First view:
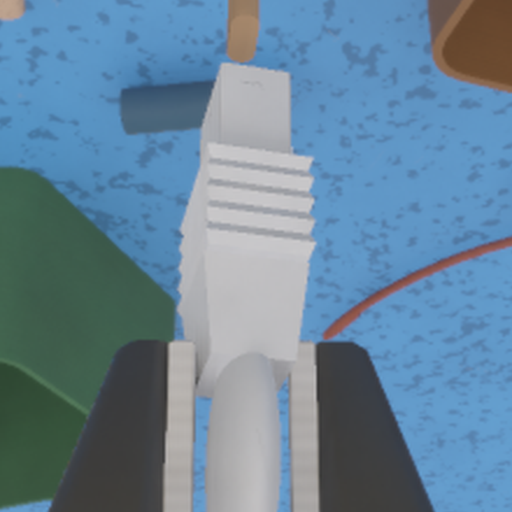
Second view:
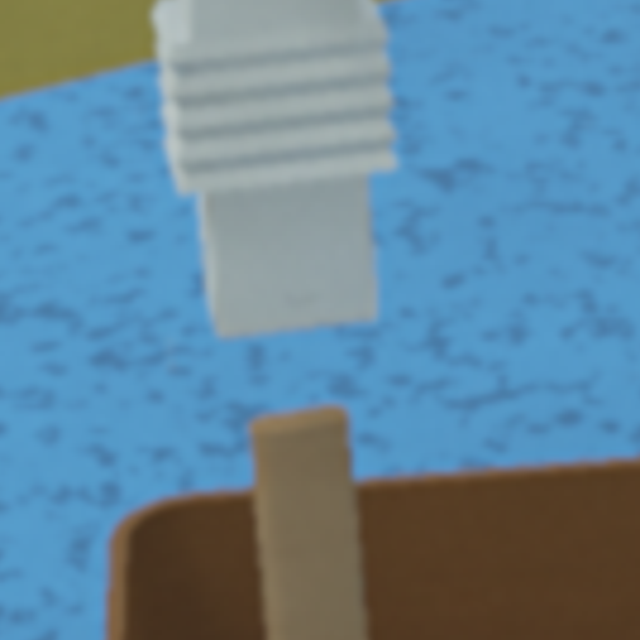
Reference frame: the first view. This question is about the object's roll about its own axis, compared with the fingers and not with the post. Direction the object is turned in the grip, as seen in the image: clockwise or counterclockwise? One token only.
clockwise
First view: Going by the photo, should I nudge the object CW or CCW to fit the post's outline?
Nudge it 6° CCW.
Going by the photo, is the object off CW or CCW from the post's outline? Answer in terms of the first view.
It's off 6° CW.
